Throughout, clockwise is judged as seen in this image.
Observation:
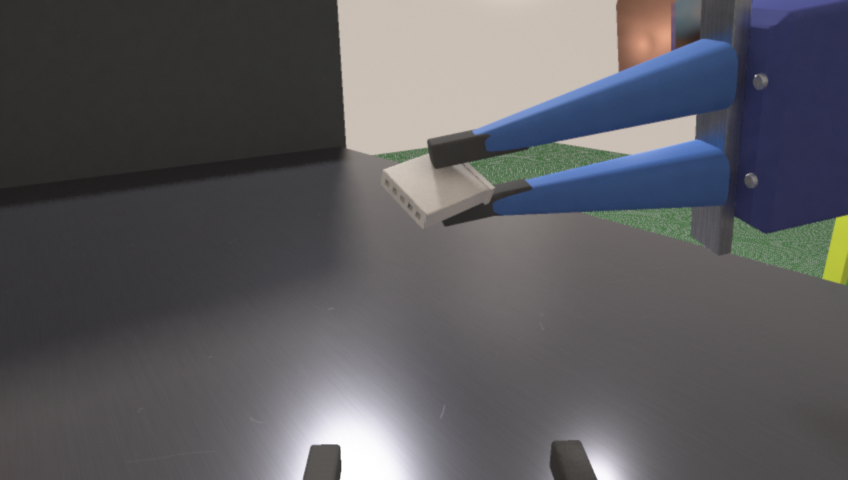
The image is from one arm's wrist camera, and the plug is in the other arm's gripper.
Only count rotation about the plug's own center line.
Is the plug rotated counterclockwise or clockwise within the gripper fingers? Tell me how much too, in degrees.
29° clockwise
